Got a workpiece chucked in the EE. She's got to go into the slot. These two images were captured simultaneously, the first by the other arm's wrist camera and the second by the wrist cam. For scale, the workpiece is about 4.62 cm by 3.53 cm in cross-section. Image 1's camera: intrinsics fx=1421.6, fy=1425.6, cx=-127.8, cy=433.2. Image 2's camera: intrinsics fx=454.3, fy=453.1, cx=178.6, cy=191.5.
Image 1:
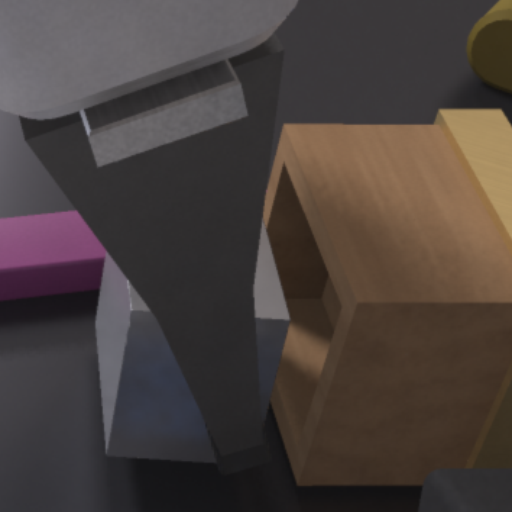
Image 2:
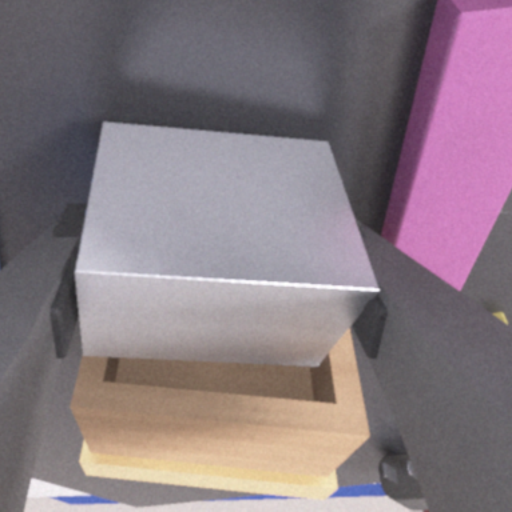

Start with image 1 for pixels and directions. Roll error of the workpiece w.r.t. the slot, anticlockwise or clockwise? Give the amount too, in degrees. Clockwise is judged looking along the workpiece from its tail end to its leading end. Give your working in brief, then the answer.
Across its leading end, its midline runs from [238, 394] to [272, 252]
Matched to the slot, that would run from [238, 389] to [273, 256]
So it's rolled about 5° anticlockwise
Answer: Anticlockwise, 5 degrees

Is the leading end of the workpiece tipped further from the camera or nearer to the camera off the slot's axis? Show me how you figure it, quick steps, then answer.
If it were straight, the workpiece would be seen about 73° from end-on
It's seen about 78° from end-on
Its tail end leans 78 - 73 = 5° further from the camera, so its leading end points nearer to the camera
Answer: Nearer

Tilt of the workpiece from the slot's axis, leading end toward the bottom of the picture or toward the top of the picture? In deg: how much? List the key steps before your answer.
Leading end at [255, 326]
20 mm back along its center line: [156, 320]
If it were straight, that would be at [157, 326]
The difference has a component of 6.1 px toward the top of the picture
At about 4.92 px/mm, that's 6.1 / 4.92 = 1.2 mm
Its tail end leans asin(1.2 / 20) = 3° that way, so its leading end points toward the bottom of the picture
Answer: Down, 3 degrees

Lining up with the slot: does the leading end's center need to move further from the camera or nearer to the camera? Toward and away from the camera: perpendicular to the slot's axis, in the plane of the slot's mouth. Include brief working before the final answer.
Image 1: leading end at [255, 326], slot at [290, 302]
Image 2: leading end at [199, 283], slot at [220, 311]
Let g be the gap along the axis, d the offset away from image 1's camera, and s the offset downward in image 1
s ≈ 4.9 mm
In image 1 it looks 6.8 mm out along the axis: 0.95 g + 0.31 d = 6.8
In image 2 it looks -5.5 mm across the axis (right is positive): 0.69 d - 0.73 s = -5.5
Solving: g = 8.1 mm, d = -2.8 mm
Answer: Further

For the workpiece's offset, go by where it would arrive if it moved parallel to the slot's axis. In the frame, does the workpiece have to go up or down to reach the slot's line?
It has to go up in the frame.

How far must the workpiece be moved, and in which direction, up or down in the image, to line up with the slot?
4.9 mm up
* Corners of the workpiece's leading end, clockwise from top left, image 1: [256, 193], [291, 319], [253, 465], [225, 331]
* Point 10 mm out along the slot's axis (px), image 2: [224, 288]
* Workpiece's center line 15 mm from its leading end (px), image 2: [210, 243]
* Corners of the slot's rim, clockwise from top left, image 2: [131, 241], [314, 256], [336, 404], [102, 381]
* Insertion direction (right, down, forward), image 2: [-0.02, 0.69, 0.72]
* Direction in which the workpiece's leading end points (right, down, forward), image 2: [-0.11, 0.68, 0.72]
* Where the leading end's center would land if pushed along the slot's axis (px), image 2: [198, 302]
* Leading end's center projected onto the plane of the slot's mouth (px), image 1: [294, 326]

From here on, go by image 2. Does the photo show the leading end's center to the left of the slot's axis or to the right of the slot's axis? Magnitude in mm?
Left, 5.5 mm

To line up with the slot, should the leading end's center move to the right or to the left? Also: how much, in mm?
Right, 5.5 mm
